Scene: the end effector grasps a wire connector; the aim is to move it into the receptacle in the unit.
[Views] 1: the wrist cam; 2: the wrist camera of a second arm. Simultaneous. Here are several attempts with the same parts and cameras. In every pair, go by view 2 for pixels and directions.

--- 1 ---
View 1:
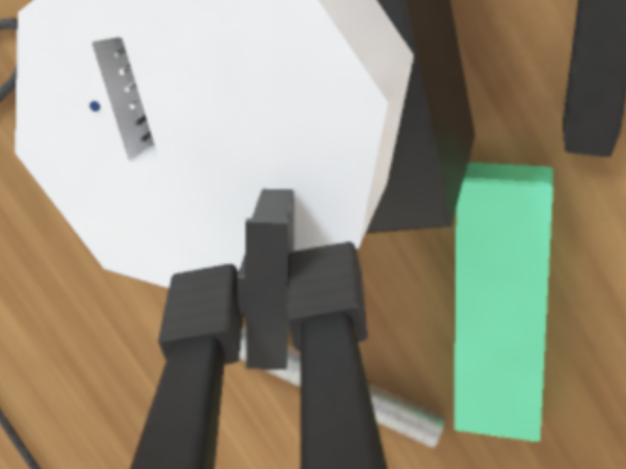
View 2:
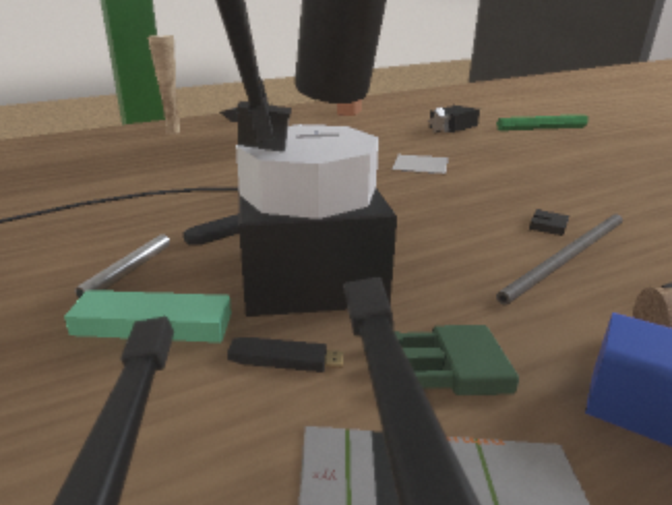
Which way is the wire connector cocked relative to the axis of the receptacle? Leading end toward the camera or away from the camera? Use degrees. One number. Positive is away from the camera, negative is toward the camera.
13.2
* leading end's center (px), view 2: (261, 146)
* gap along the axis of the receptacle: 0.21 cm

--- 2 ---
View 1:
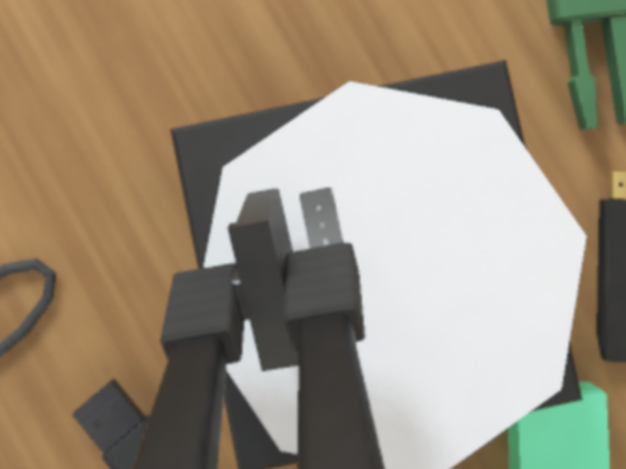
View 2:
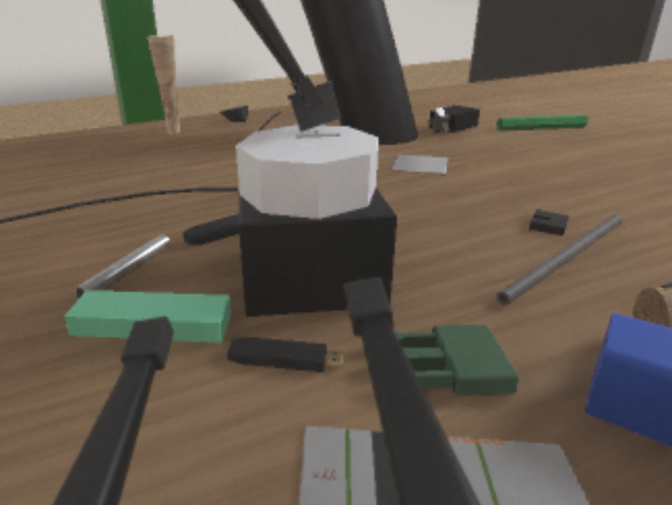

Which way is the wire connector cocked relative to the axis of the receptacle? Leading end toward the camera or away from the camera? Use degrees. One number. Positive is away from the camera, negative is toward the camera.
-5.9
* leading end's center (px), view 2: (320, 124)
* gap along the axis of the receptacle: 0.32 cm

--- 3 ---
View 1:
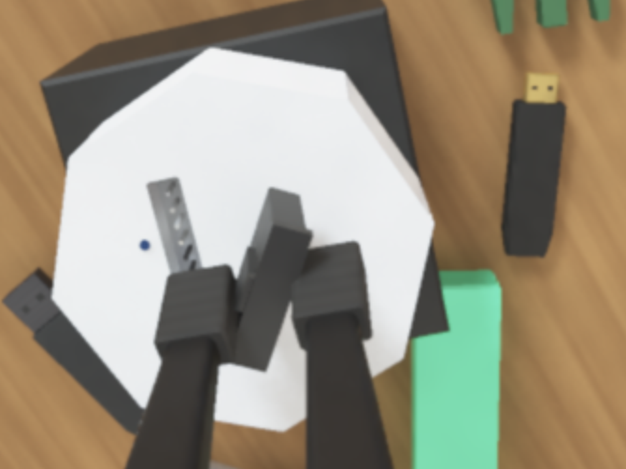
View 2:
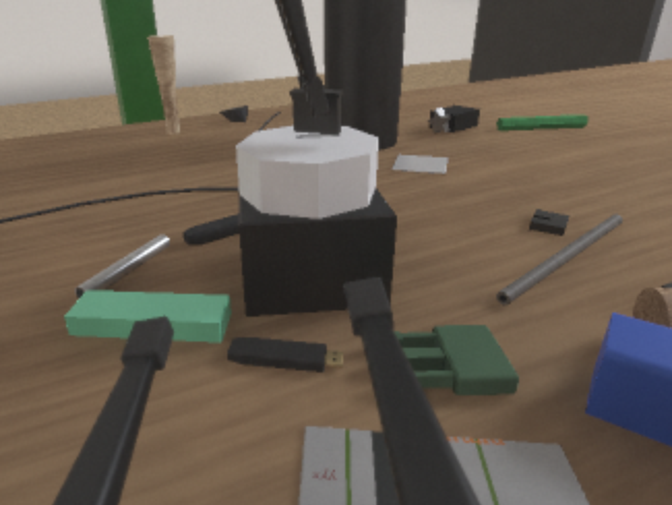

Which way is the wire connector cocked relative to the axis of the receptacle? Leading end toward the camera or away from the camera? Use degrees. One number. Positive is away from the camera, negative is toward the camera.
4.8
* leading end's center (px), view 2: (317, 131)
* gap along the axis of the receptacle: 0.59 cm
